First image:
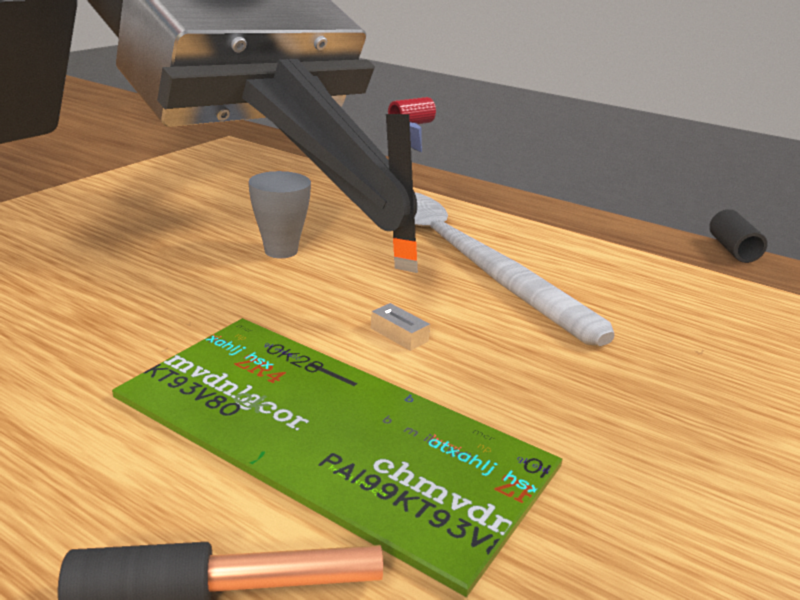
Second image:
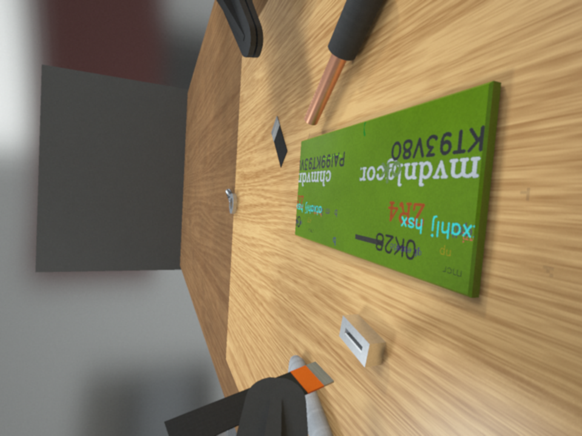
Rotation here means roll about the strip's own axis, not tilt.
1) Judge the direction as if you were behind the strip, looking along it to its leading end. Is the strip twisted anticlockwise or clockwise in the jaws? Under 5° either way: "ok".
ok
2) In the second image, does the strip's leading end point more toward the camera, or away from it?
Away
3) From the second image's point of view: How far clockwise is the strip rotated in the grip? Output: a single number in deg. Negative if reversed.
0
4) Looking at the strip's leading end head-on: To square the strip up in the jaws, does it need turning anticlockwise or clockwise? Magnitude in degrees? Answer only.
0°
